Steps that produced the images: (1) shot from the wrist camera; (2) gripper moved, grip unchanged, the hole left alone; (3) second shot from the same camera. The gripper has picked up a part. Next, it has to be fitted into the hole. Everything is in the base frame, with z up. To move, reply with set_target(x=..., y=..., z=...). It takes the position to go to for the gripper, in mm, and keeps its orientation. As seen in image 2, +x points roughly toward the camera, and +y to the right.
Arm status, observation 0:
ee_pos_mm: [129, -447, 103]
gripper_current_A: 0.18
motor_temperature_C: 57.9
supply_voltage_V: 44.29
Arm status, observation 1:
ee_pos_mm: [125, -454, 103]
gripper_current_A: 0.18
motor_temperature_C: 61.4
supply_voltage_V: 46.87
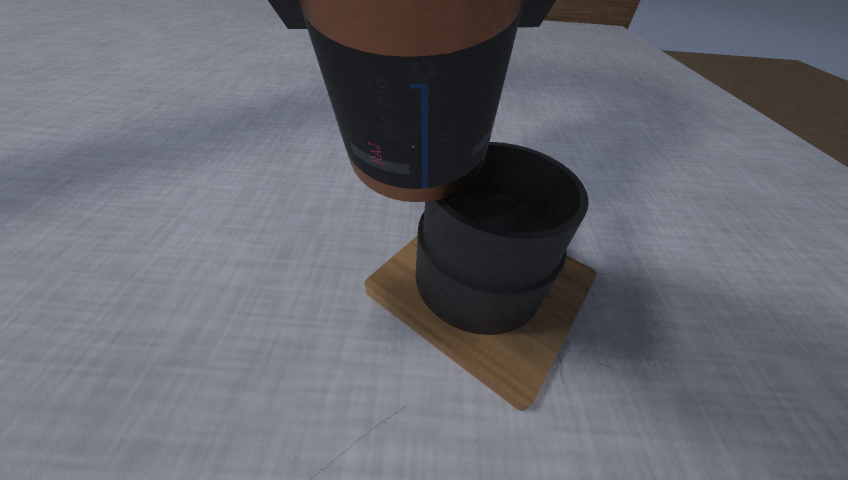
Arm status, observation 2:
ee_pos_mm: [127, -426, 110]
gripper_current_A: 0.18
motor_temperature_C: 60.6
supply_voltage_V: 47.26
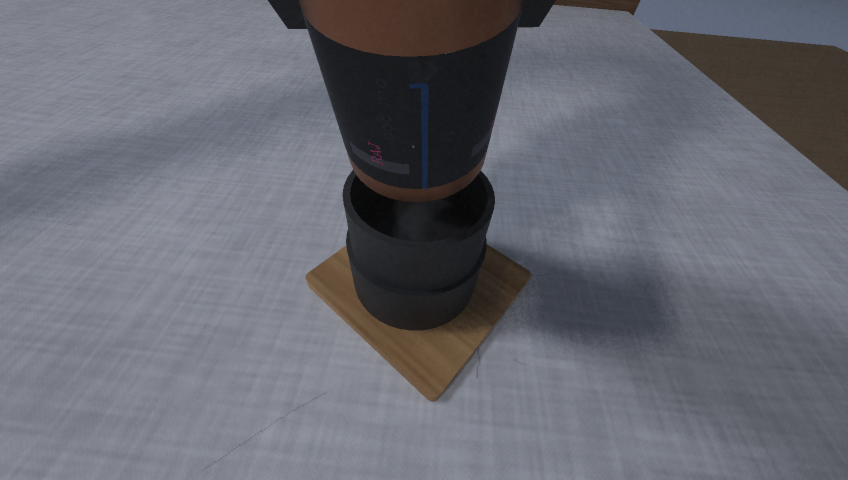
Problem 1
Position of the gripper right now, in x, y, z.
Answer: [127, -426, 110]

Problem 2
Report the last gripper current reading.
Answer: 0.18 A

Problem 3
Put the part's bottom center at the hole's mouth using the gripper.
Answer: set_target(x=129, y=-425, z=95)
